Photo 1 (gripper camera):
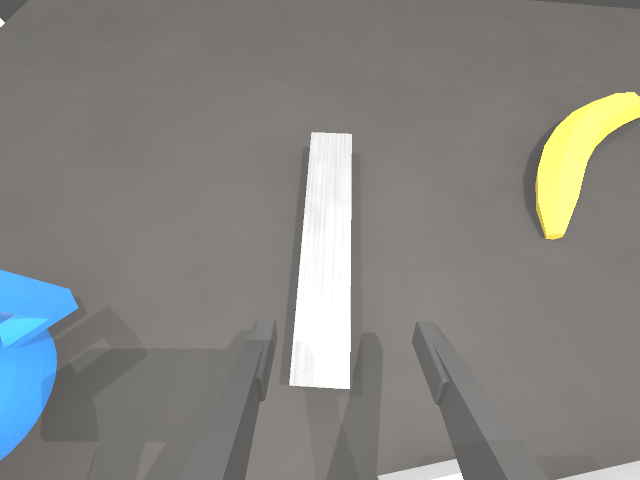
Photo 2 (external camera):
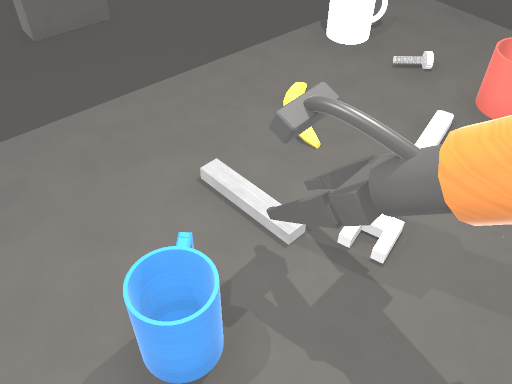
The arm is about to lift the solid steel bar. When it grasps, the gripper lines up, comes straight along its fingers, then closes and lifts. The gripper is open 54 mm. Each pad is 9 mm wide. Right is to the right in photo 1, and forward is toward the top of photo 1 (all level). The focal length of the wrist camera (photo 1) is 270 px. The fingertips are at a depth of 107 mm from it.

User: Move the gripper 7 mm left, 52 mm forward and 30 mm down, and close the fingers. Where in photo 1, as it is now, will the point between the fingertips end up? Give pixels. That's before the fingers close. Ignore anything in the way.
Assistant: (325, 240)

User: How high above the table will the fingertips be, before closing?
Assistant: 10 mm

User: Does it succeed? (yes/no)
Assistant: yes

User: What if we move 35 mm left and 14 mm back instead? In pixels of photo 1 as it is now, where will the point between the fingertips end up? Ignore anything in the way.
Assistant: (251, 370)

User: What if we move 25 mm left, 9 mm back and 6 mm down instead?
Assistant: (281, 355)

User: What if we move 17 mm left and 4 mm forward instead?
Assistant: (303, 320)

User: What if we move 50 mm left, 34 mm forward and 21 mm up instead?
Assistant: (214, 230)

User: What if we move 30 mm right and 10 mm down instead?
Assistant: (412, 332)

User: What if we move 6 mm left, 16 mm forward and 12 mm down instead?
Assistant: (327, 296)
